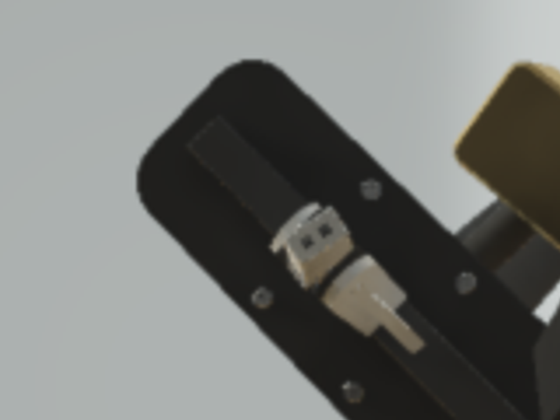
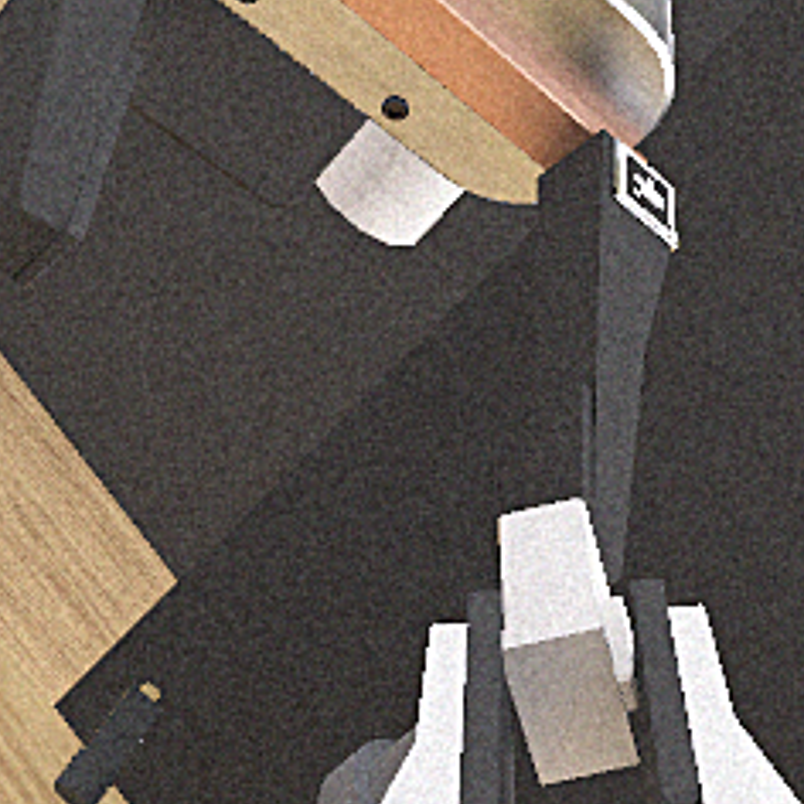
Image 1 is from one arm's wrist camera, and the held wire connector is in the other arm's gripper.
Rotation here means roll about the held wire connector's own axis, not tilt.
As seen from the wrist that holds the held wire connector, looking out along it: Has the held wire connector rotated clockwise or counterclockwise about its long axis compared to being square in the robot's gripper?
Counterclockwise
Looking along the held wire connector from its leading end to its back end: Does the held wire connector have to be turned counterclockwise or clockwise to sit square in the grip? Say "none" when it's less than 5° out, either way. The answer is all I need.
Counterclockwise
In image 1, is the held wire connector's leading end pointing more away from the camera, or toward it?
Toward
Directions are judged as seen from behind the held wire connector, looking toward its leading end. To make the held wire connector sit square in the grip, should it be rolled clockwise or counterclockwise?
Clockwise
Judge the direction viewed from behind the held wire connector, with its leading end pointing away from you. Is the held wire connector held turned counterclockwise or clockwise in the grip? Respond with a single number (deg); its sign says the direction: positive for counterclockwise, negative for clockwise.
10
